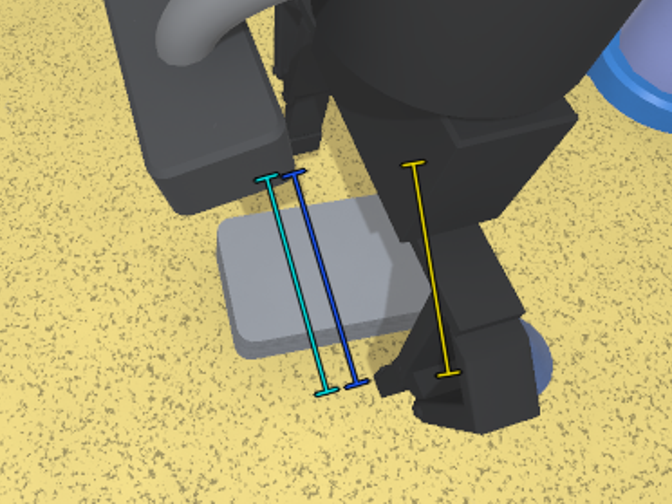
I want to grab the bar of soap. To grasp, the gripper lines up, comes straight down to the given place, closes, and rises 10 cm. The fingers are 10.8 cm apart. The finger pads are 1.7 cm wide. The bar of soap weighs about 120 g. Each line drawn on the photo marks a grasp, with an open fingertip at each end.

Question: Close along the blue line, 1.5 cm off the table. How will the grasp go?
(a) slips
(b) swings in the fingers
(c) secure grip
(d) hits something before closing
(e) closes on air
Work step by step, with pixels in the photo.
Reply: Open fingertips: (293, 173) and (356, 384)
Way in: clear.
The fingers overlap it by 1.3 cm from their tips.
Width at the pads: 5.9 cm
Once gripped, the pads press on it head-on.
Weight: about 120 g
Center of mass: (321, 273), 0.1 cm horizontally from the middle of where it's gripped
The pads can hold that.
Answer: c
